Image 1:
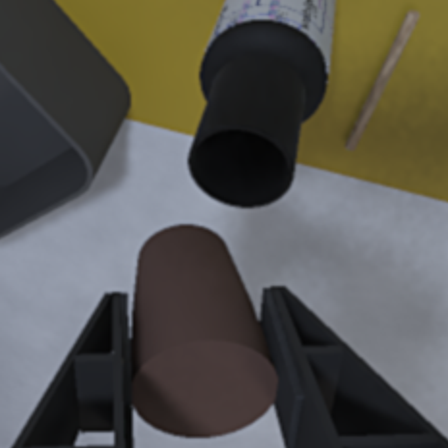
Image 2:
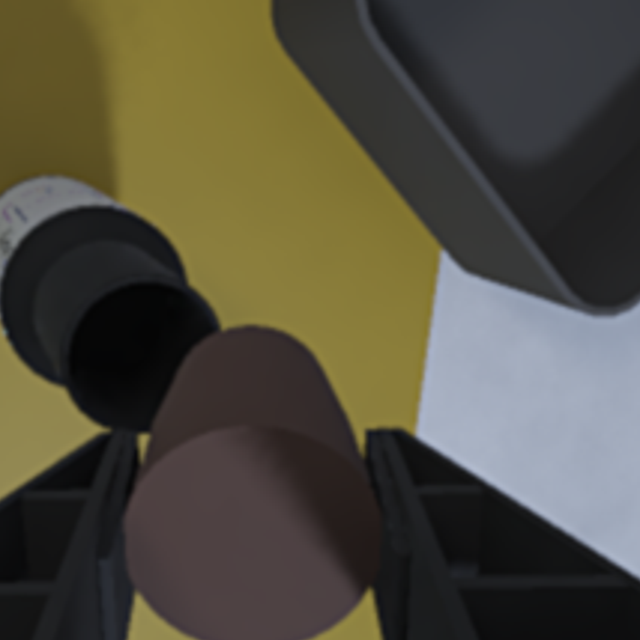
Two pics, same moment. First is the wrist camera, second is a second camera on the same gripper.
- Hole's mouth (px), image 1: [239, 169]
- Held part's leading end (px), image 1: [183, 260]
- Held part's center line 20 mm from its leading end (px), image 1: [193, 323]
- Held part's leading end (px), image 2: [251, 396]
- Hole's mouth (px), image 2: [144, 355]
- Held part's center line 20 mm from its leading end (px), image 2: [252, 465]
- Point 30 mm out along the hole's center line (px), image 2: [190, 408]
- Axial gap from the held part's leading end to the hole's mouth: 34.5 mm
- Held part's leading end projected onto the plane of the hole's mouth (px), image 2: [188, 338]
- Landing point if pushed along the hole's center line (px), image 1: [210, 170]
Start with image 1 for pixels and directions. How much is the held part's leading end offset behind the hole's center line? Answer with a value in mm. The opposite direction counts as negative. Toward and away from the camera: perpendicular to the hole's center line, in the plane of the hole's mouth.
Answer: 3.3
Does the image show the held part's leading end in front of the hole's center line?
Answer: No
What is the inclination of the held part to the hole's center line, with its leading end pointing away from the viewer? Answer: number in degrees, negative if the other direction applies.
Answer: 9
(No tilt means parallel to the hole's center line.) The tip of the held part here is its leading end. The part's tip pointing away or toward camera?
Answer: away
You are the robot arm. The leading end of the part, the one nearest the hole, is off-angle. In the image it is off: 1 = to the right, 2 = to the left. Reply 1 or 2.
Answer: 2
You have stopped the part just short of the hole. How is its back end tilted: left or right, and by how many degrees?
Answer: Right, 17°
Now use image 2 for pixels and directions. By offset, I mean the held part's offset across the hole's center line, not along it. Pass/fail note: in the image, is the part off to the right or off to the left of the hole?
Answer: Off to the right
